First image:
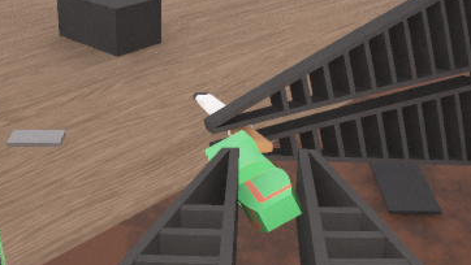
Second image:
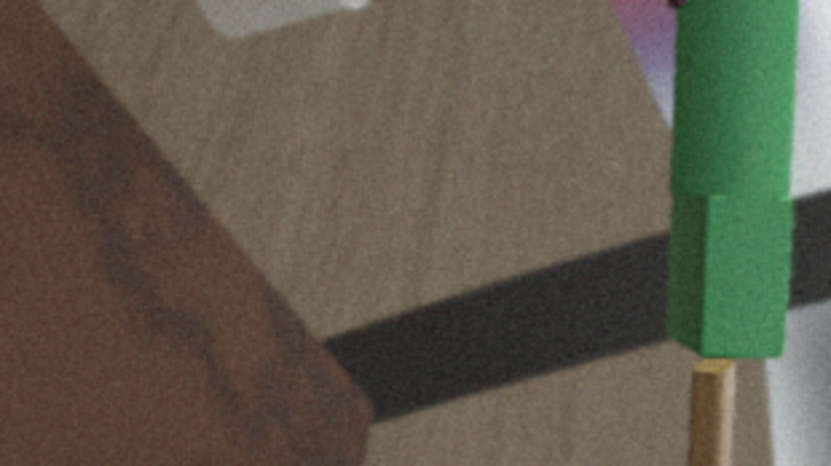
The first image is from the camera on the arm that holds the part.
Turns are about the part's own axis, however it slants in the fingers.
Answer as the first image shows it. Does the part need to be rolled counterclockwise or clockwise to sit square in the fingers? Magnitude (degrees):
28° clockwise
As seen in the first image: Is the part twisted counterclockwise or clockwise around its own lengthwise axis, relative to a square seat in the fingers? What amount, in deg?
28° counterclockwise
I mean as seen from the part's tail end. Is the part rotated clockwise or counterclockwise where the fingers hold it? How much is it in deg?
28° counterclockwise
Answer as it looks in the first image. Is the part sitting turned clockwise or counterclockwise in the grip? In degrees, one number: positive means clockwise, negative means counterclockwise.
-28
